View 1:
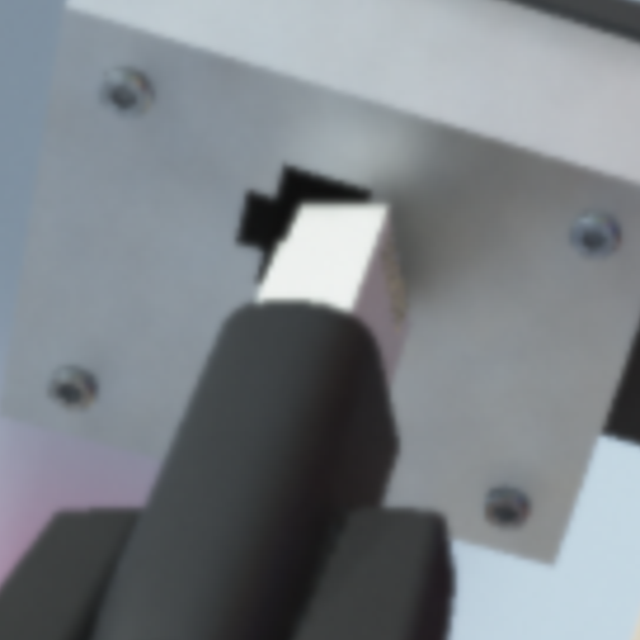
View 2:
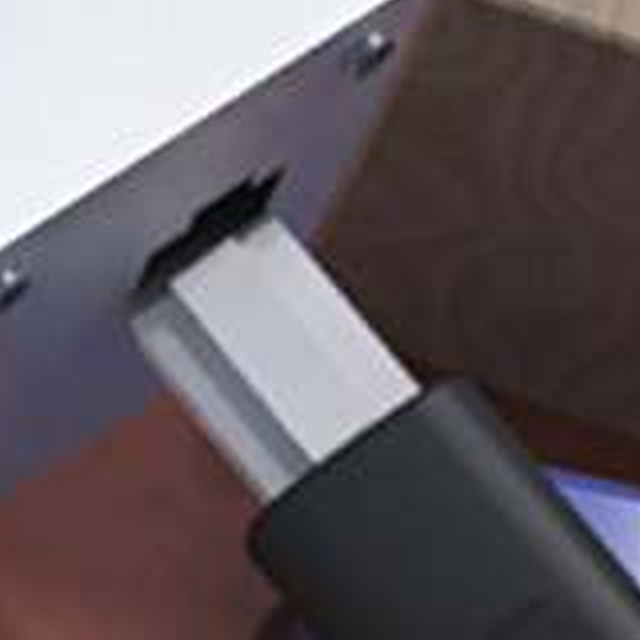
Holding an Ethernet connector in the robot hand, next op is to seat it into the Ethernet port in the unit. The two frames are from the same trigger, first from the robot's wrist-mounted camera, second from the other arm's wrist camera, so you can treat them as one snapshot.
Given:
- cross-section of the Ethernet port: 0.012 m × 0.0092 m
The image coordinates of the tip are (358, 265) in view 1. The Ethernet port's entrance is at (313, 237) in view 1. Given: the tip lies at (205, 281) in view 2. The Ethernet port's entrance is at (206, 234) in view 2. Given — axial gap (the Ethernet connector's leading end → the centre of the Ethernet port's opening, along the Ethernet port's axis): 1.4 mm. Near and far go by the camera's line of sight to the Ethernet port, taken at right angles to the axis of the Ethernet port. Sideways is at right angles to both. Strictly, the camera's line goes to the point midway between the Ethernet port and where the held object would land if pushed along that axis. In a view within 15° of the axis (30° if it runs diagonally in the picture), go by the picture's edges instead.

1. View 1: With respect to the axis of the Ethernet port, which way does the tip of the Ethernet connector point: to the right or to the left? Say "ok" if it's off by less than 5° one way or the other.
ok
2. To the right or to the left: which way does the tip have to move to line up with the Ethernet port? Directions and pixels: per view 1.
Left
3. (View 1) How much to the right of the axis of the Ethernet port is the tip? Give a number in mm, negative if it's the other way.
4.0
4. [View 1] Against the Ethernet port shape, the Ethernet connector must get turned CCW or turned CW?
CW
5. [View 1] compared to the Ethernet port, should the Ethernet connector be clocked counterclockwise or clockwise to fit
clockwise
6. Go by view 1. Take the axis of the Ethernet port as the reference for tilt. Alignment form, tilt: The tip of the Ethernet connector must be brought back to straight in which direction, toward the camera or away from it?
The tip must be brought back 3° away from the camera.
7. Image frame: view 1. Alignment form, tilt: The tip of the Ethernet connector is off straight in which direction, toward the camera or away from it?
The tip is off straight by 3° toward the camera.
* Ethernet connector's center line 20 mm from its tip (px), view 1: (296, 434)
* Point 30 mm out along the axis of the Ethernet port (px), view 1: (206, 481)
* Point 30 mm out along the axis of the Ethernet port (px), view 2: (531, 590)
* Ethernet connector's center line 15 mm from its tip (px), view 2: (351, 461)
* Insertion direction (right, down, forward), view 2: [-0.57, -0.70, 0.43]
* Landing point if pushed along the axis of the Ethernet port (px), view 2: (190, 265)
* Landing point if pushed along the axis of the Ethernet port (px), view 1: (362, 254)
